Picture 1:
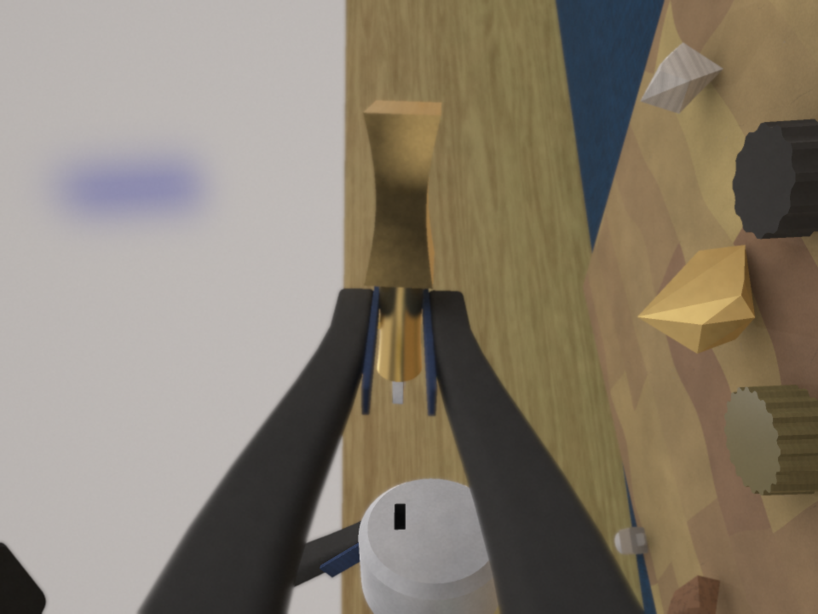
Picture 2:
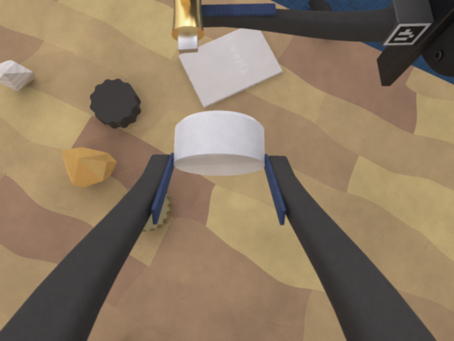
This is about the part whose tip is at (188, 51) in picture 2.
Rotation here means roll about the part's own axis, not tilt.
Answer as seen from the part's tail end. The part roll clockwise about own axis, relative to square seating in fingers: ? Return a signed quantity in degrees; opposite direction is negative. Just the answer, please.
3
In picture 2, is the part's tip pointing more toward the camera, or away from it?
Toward
